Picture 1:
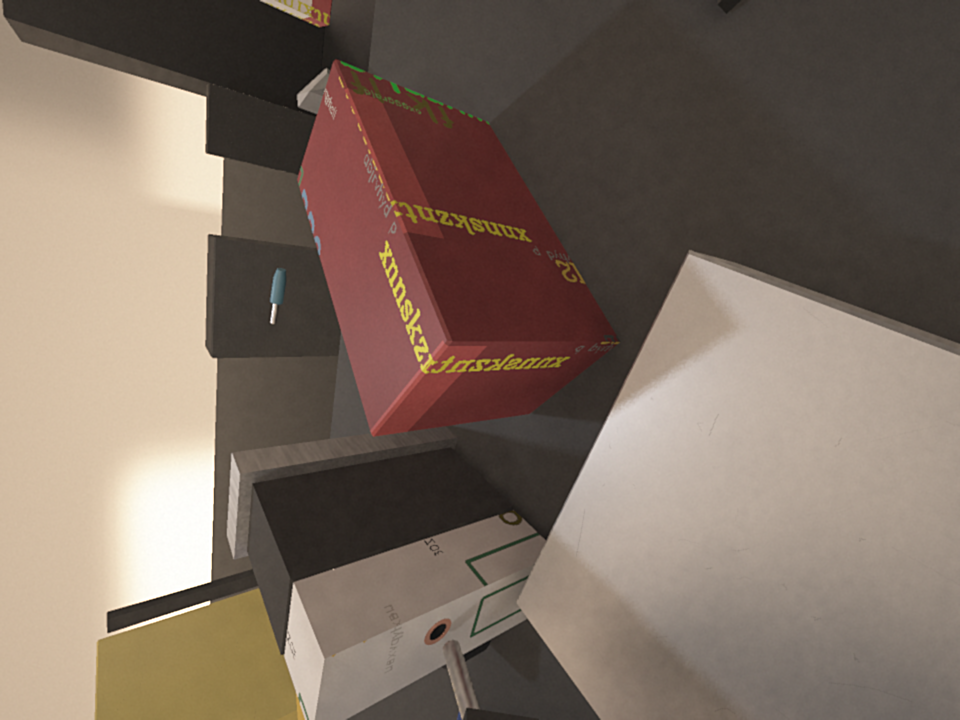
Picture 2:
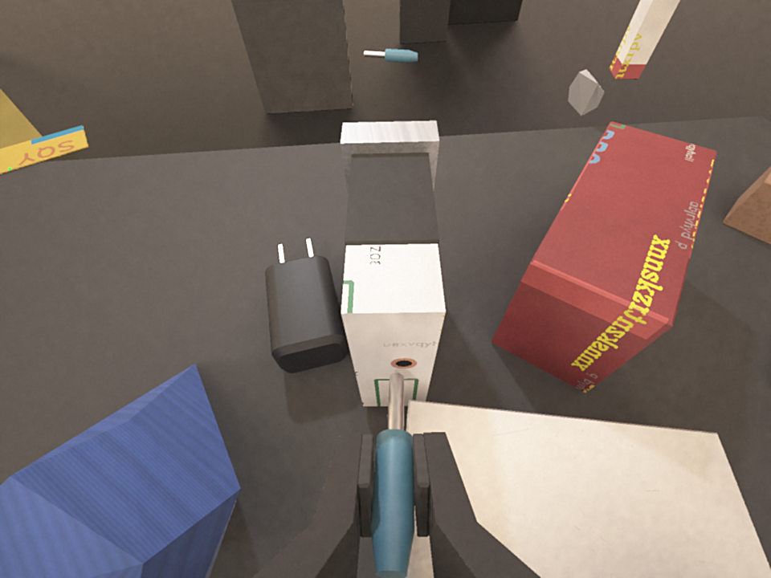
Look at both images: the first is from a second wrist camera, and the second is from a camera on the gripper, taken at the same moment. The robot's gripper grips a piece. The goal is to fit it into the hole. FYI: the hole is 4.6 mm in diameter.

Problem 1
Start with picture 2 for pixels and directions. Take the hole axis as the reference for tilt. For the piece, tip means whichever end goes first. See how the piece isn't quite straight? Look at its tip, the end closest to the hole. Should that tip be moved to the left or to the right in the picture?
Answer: Left

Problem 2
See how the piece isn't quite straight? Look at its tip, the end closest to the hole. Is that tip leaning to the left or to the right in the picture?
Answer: Right

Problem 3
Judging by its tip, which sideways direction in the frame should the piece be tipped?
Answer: Left

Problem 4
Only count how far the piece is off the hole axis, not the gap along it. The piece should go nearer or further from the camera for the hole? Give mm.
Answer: Nearer, 2.0 mm.

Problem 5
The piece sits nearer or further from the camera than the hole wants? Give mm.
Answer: Further, 2.0 mm.

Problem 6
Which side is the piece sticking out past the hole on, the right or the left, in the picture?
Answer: left

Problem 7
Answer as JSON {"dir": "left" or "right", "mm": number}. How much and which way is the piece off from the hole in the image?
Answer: {"dir": "left", "mm": 2.0}

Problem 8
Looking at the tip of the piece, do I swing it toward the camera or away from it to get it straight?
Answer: Toward

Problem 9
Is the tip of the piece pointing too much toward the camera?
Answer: No
